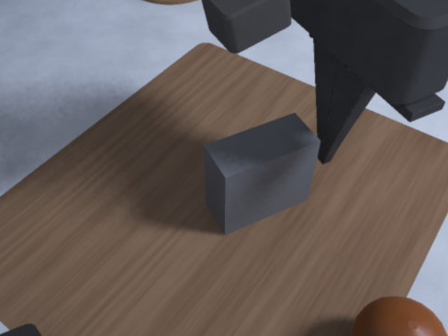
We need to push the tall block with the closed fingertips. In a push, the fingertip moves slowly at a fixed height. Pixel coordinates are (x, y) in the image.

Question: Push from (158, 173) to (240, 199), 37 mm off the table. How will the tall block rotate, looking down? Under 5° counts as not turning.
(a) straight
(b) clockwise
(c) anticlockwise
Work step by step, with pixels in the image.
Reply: In the image, it goes mostly right.
The center of mass is at (259, 174). Projected to the push's height, it's at (260, 167).
The push's line passes below the center of mass.
Pushing right, below the center of mass, turns it counterclockwise.
Answer: c
